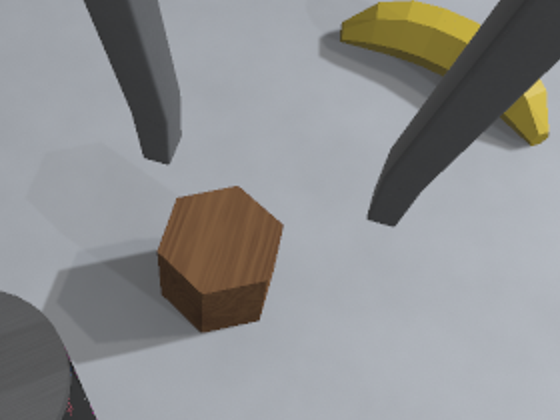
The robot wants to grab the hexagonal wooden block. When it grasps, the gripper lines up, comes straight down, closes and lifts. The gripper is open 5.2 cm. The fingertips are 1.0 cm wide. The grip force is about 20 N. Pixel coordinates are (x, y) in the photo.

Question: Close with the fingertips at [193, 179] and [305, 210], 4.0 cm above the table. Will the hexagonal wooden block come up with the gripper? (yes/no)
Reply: no
